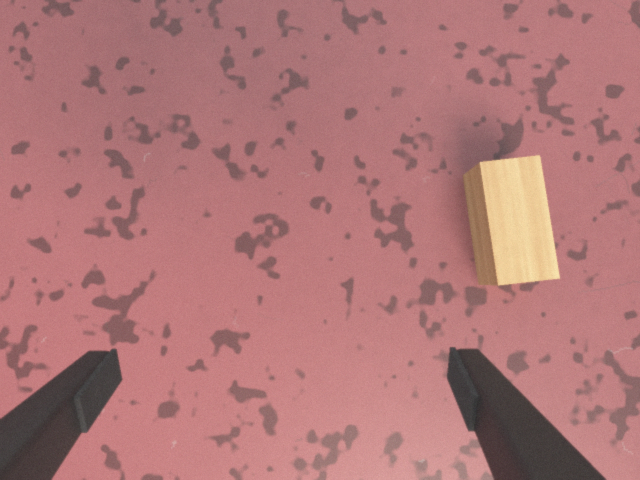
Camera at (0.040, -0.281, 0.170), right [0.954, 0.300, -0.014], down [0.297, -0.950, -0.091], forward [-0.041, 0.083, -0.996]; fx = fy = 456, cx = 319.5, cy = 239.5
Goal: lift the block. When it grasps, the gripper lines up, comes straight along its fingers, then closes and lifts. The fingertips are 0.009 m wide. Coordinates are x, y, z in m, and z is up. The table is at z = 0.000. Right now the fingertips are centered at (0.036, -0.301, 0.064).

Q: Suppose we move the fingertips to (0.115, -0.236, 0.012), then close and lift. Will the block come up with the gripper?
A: Yes
